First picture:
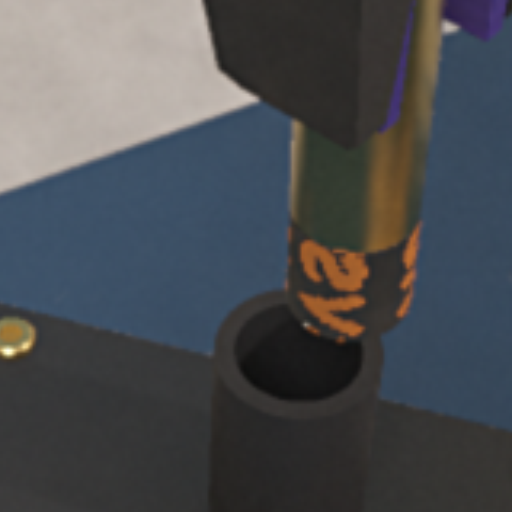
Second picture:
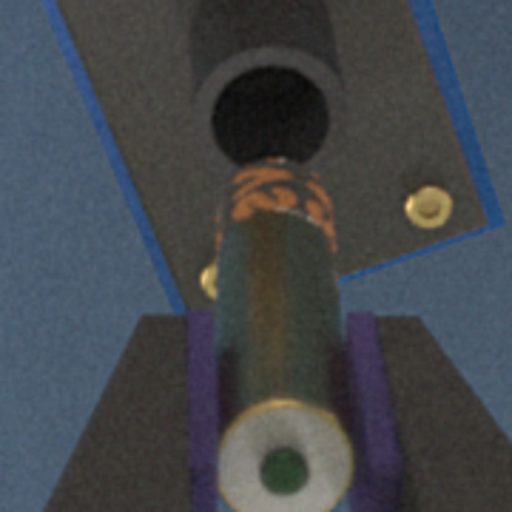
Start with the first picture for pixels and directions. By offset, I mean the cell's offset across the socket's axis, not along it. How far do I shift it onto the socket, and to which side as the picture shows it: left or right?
3.8 mm to the left

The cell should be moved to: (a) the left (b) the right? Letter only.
a

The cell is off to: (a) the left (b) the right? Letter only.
b

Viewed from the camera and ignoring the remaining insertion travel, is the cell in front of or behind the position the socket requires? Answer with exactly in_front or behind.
in_front
